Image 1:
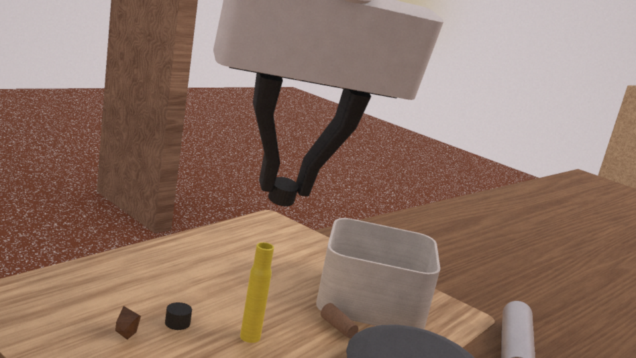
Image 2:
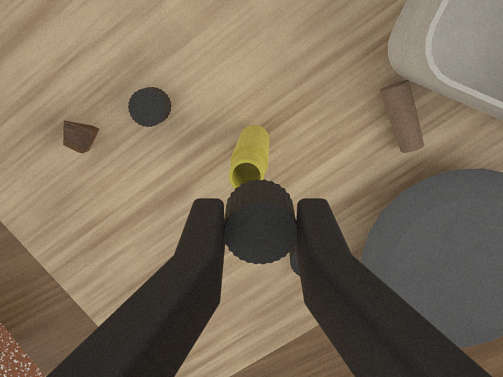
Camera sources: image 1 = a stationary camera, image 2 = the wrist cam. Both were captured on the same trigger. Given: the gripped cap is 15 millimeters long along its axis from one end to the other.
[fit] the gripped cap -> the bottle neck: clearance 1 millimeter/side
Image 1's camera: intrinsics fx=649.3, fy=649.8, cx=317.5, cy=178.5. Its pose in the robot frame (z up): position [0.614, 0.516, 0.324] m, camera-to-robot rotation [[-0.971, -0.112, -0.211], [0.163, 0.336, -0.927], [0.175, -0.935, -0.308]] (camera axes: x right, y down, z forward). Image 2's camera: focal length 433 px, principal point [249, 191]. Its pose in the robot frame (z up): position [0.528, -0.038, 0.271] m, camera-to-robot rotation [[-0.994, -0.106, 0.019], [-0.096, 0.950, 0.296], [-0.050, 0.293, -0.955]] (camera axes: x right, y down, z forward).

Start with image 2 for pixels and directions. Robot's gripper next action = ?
Swing the gripped cap's back end 4 deg to the left and 11 deg nearer to the camera, pivoting on its leading end. Shift the gripped cap 6.8 mm to the left and 1.5 mm further from the camera. Then slide it straight on.
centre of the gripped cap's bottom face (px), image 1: [281, 199]
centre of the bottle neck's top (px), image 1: [265, 245]
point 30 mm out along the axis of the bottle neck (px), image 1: [270, 213]
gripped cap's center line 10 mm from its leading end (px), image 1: [284, 189]
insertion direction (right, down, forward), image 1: [-0.18, 0.93, 0.31]
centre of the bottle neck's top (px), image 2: [246, 176]
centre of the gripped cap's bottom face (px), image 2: [259, 209]
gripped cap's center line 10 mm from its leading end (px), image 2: [260, 225]
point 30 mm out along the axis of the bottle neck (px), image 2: [241, 197]
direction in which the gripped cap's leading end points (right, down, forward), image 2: [0.00, -0.48, 0.88]
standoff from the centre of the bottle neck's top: 43.8 mm
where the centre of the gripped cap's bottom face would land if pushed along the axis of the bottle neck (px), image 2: [262, 175]
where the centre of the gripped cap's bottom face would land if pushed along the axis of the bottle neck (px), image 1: [273, 246]

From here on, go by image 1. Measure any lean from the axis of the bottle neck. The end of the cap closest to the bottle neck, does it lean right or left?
It leans left.

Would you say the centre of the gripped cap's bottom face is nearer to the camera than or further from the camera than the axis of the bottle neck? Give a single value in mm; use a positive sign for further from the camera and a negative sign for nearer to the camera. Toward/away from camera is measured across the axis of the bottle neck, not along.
2.3

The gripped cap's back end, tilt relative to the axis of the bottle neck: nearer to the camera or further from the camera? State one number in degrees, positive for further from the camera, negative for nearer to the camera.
-10

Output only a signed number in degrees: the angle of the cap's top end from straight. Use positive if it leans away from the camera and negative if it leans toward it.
-10
